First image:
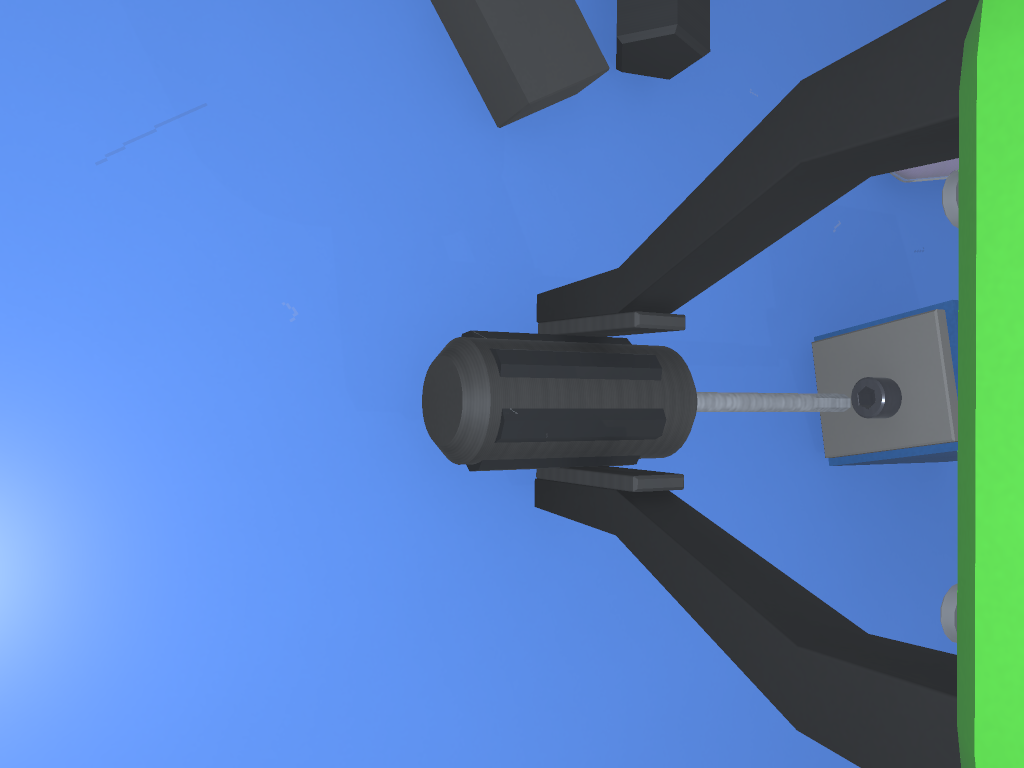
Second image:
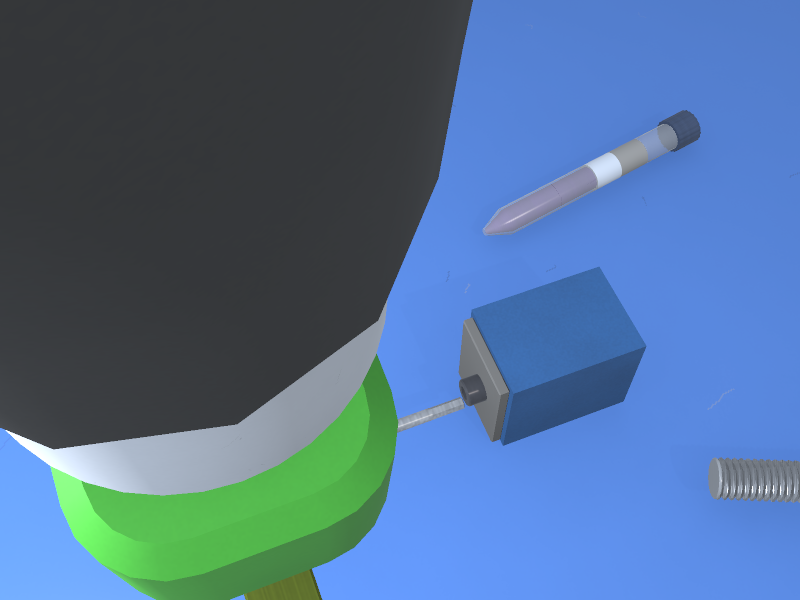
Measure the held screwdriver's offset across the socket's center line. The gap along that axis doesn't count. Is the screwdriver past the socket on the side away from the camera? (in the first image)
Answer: Yes
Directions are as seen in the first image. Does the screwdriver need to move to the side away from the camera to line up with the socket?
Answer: No
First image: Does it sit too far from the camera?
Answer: Yes.
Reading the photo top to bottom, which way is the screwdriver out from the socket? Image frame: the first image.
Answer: Toward the bottom
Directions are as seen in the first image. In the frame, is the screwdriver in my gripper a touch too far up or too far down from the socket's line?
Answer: down
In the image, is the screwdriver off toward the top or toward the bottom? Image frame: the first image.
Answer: Bottom
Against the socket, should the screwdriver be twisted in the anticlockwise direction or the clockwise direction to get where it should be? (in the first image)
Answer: anticlockwise
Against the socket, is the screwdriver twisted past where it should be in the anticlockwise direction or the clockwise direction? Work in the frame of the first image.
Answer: clockwise
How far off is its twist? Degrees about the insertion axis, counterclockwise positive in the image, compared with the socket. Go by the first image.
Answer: -9
